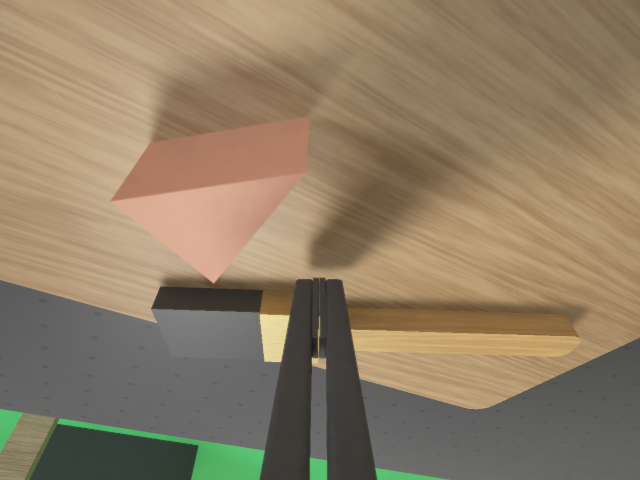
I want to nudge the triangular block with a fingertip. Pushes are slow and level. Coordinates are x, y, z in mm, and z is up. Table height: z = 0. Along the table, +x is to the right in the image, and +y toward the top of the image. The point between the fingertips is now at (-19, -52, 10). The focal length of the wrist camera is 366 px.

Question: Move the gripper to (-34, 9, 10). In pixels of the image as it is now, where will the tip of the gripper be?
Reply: (267, 150)

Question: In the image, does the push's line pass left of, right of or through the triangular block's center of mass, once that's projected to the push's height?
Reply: Right of it

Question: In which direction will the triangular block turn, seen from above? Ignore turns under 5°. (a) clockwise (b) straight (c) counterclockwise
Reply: c

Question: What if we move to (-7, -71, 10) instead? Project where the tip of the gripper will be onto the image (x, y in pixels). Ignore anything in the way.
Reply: (347, 316)

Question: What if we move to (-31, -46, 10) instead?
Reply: (289, 277)
